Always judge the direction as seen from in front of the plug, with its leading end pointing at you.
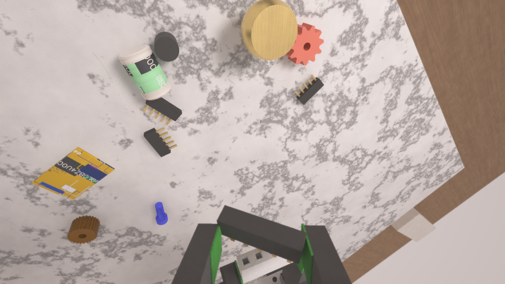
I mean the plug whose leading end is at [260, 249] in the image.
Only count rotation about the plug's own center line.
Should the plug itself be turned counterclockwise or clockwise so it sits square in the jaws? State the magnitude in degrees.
19° clockwise
